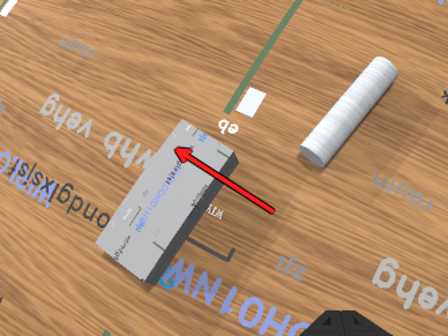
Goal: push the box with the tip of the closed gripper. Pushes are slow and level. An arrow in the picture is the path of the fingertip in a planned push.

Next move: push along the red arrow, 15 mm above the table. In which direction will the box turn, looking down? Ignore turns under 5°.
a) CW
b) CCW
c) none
b
